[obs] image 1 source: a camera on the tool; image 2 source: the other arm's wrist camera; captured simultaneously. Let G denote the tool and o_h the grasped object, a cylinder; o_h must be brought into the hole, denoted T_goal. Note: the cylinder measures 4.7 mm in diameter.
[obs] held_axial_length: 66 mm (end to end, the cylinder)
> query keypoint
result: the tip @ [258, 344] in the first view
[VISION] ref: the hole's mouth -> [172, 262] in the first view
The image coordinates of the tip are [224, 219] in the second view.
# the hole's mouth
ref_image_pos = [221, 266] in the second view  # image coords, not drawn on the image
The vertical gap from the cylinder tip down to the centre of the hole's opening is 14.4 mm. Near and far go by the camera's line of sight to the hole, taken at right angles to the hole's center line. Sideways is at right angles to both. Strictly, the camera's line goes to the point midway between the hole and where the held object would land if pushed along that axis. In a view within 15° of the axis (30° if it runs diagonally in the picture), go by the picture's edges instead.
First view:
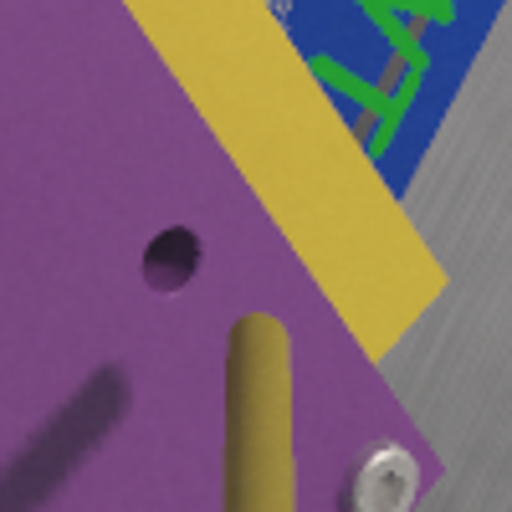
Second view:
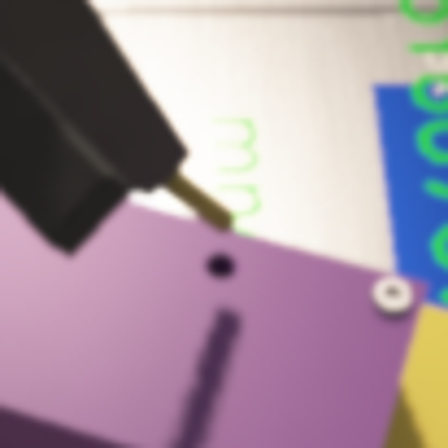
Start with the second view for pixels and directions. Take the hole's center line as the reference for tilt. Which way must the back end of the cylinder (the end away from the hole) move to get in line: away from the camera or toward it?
Away from the camera
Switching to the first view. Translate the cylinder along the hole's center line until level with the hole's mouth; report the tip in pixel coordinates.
[168, 256]
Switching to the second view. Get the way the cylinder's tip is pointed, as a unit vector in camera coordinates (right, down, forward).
[0.44, 0.21, 0.87]
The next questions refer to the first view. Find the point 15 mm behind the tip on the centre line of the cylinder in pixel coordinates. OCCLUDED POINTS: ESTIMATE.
[258, 470]
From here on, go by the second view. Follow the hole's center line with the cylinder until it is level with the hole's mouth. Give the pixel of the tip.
[217, 264]
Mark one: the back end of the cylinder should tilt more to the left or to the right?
right
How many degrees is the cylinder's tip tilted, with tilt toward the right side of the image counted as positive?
20.2°
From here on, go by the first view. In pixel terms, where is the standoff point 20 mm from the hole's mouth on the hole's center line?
[302, 389]
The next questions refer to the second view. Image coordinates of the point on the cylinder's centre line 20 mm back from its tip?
[185, 191]
